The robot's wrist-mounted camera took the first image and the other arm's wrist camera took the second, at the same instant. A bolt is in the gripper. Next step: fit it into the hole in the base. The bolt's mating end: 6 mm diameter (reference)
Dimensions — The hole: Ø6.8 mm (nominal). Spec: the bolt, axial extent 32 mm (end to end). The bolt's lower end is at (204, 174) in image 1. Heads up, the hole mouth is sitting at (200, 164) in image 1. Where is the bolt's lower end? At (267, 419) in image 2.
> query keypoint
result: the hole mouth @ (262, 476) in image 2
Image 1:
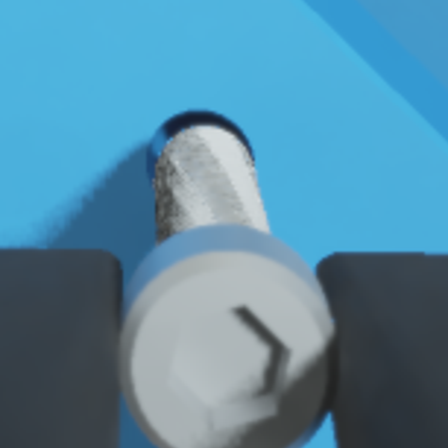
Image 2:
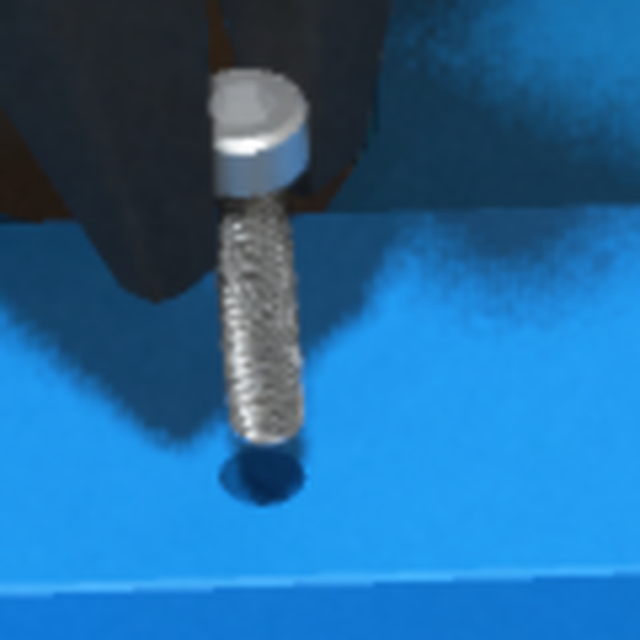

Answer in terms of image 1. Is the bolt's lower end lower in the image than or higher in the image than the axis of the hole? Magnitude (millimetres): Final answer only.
Higher, 1.1 mm

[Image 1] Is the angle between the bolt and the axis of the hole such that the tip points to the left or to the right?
Left

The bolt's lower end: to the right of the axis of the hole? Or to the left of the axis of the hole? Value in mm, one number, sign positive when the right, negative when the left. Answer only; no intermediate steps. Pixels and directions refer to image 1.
0.7

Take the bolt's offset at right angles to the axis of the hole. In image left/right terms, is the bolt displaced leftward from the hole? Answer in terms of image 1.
No

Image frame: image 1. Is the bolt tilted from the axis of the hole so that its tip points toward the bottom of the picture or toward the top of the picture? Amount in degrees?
Down, 0.4 degrees
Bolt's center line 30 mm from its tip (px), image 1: (227, 354)
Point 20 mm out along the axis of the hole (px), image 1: (173, 261)
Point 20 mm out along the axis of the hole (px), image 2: (263, 274)
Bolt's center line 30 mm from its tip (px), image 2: (243, 121)
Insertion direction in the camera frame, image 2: [0.01, 0.86, 0.50]
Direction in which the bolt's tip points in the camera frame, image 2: [0.08, 0.82, 0.57]
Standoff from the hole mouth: 6.9 mm
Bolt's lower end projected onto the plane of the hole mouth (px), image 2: (266, 487)
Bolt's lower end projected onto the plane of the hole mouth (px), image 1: (211, 146)
